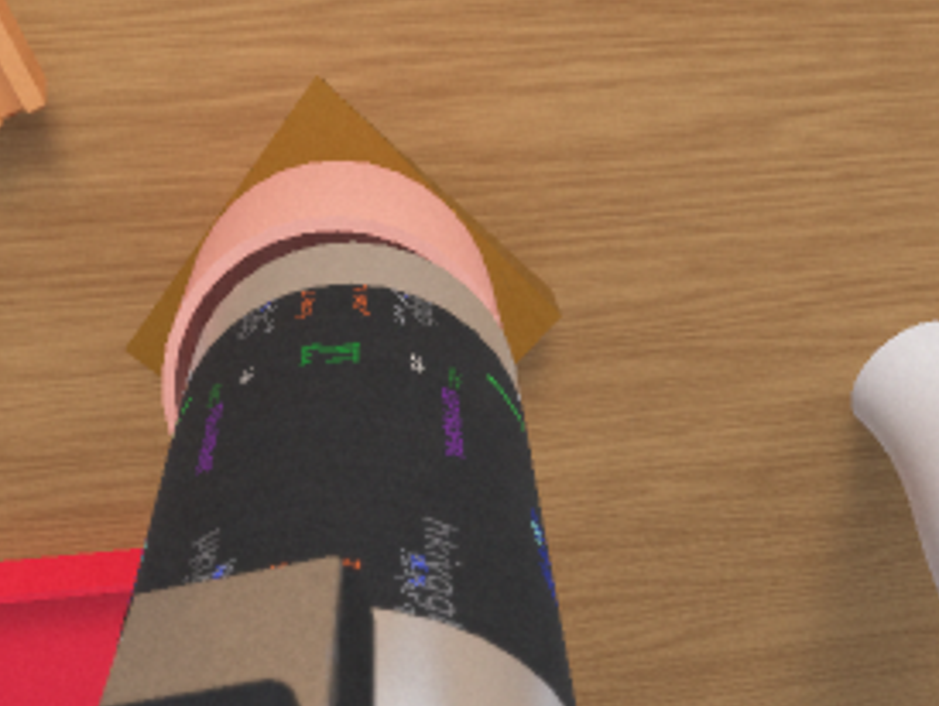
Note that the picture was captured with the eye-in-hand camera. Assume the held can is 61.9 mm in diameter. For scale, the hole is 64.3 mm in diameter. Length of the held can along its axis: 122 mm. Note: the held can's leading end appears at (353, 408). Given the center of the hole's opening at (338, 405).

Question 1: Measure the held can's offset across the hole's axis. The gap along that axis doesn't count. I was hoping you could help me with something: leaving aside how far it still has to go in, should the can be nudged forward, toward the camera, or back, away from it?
back
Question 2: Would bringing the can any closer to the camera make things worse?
Yes
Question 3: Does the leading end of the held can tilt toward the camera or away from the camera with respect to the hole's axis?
toward
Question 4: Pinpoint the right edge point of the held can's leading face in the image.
(505, 414)
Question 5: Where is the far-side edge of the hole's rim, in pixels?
(334, 547)
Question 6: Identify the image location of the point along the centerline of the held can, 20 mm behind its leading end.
(351, 465)
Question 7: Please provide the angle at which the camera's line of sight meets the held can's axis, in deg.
29
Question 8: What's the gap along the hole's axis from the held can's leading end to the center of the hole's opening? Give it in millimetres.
8.3 mm
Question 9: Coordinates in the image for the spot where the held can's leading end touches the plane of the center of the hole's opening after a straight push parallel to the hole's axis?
(354, 389)
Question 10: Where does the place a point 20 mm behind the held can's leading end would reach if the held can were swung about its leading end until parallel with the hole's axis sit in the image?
(353, 456)
